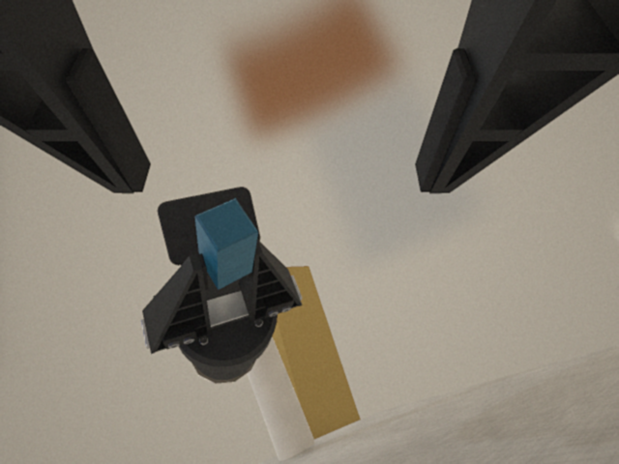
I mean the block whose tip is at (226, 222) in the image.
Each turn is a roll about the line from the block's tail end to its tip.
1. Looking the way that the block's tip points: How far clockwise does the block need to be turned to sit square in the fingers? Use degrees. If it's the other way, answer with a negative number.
-13.1
